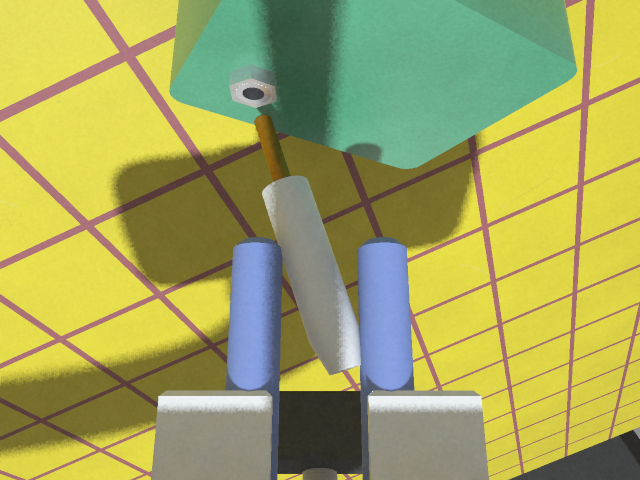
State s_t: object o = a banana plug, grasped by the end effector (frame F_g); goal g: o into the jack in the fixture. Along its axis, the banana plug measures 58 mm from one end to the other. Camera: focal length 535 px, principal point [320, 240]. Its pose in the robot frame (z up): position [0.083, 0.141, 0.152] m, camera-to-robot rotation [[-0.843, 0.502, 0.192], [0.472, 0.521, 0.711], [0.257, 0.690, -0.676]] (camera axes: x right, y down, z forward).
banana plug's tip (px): [261, 117]
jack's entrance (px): [253, 93]
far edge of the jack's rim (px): [253, 99]
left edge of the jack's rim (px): [242, 92]
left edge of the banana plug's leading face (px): [255, 119]
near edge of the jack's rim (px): [253, 87]
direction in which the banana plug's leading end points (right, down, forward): [-0.31, -0.91, 0.29]
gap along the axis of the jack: 2.3 mm
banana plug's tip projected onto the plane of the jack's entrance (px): [262, 109]

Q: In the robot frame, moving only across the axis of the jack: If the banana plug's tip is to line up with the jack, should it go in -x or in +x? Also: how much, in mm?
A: 1.0 mm -x

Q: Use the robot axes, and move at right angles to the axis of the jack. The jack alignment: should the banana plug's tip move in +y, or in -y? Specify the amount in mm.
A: 5.7 mm -y

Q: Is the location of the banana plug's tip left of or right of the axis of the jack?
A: right

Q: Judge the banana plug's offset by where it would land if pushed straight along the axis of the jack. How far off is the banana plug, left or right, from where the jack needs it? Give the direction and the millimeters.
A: 2.1 mm right

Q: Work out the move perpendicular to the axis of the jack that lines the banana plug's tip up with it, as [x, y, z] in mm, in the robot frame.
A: [-1.0, -5.7, 2.2]

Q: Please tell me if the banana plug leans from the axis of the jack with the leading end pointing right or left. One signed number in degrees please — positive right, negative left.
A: -18.1

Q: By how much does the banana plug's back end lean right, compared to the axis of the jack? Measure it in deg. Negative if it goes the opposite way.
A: +18.1

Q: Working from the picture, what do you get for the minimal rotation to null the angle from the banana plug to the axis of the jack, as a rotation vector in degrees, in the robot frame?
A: [7, 15, -8]

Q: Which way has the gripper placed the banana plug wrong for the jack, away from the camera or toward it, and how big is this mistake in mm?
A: Away from the camera, 5.9 mm.

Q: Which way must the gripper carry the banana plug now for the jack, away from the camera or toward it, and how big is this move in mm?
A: Toward the camera, 5.9 mm.
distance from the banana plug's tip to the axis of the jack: 6.2 mm
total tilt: 18.2 deg
